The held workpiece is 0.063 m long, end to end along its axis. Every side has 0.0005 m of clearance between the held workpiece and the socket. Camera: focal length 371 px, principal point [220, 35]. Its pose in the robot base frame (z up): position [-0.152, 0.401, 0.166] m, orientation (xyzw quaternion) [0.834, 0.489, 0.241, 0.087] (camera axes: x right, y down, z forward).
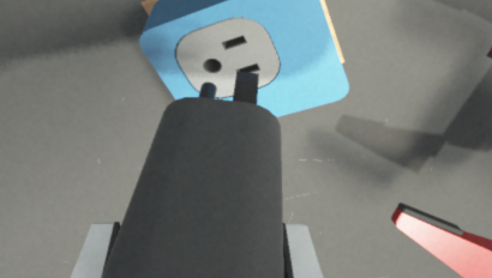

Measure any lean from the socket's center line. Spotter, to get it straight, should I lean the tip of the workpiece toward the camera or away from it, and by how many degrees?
Toward the camera, 2°

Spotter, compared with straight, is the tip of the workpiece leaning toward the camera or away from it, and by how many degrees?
Away from the camera, 2°

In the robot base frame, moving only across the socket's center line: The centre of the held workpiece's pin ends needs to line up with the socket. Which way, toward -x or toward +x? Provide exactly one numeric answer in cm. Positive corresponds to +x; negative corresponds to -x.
0.5

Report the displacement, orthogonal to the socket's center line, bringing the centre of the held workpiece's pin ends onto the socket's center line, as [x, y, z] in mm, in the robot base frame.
[4.5, -2.8, -1.2]

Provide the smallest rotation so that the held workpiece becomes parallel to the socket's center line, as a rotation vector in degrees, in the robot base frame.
[-3, 4, 2]

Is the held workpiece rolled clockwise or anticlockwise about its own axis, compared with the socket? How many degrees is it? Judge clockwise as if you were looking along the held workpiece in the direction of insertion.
Clockwise, 26°

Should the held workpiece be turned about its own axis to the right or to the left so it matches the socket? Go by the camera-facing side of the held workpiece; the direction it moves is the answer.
Left

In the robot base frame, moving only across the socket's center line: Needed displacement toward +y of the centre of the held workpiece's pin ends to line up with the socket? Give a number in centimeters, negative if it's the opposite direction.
-0.3

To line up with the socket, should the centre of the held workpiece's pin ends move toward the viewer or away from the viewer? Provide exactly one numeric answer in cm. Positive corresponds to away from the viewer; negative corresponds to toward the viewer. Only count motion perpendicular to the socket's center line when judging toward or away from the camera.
0.5

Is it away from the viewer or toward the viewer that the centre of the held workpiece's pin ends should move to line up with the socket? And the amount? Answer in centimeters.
Away, 0.5 cm

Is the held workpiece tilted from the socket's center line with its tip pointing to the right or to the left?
Right

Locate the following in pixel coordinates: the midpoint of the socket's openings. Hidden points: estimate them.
[227, 61]

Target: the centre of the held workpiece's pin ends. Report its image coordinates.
[228, 89]

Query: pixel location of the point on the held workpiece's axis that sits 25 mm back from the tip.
[217, 155]

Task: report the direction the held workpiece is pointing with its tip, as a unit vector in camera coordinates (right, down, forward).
[0.12, -0.51, 0.85]

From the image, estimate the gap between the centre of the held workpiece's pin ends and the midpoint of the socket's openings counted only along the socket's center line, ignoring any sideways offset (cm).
2.1 cm

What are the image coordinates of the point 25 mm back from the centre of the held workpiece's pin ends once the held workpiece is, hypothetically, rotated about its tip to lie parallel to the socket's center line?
[225, 159]

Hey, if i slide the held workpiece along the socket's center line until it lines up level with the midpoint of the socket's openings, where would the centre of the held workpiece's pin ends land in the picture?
[230, 48]
